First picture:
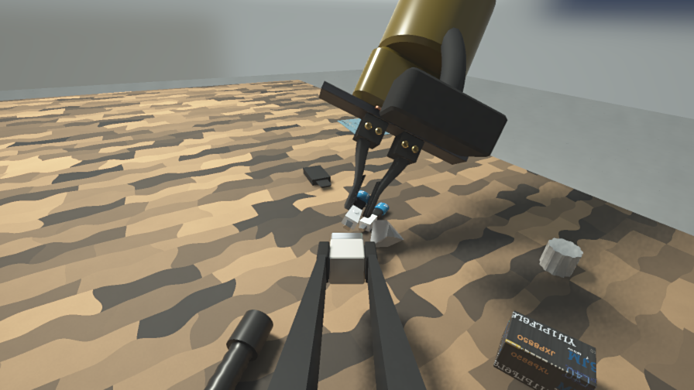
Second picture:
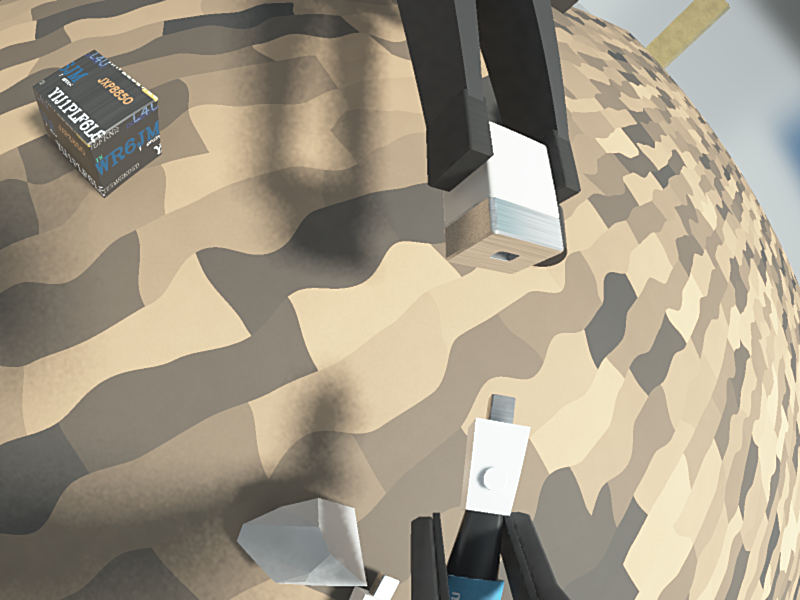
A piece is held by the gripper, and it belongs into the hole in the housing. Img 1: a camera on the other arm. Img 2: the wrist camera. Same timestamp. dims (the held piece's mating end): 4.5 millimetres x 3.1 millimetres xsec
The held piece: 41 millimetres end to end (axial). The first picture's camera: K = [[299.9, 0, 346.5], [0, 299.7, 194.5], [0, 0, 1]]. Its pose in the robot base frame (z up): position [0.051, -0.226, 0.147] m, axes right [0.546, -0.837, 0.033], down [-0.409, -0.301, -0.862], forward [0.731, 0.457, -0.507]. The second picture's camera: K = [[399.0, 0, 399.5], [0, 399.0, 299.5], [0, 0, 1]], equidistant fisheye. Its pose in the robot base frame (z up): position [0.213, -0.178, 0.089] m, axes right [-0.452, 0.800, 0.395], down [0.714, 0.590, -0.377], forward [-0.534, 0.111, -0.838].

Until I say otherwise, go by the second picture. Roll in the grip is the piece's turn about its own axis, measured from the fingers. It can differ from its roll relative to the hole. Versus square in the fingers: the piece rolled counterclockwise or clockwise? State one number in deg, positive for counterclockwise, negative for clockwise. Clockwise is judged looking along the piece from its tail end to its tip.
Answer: -2
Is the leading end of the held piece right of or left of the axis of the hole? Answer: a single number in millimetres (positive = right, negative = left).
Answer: -1.7
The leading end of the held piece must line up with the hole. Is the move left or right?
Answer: right
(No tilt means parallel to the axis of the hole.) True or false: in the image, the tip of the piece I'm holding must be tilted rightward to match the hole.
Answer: False
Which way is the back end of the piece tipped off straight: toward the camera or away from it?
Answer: The back end is tipped toward the camera.
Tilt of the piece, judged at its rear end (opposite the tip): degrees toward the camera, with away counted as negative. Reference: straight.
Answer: 19°
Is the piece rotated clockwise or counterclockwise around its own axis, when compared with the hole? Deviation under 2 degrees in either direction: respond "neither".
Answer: counterclockwise
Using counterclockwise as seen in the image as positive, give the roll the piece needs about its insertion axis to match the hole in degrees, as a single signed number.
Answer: -26
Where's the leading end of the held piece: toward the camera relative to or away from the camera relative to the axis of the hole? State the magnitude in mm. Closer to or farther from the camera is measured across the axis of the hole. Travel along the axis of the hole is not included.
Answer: away, 2.4 mm
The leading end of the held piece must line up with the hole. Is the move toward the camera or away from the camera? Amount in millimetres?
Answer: toward, 2.4 mm
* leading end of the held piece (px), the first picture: (346, 227)
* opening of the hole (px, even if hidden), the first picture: (346, 245)
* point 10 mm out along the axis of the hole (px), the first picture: (346, 236)
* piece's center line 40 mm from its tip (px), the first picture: (363, 196)
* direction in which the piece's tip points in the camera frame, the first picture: [-0.31, 0.50, -0.81]
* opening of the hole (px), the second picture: (504, 256)
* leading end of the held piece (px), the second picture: (502, 398)
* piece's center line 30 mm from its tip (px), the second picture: (472, 567)
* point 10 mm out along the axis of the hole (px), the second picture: (508, 309)
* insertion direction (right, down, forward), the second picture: [0.01, -0.97, 0.26]
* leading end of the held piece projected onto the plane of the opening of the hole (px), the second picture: (495, 261)
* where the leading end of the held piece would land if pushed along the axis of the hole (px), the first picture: (346, 249)
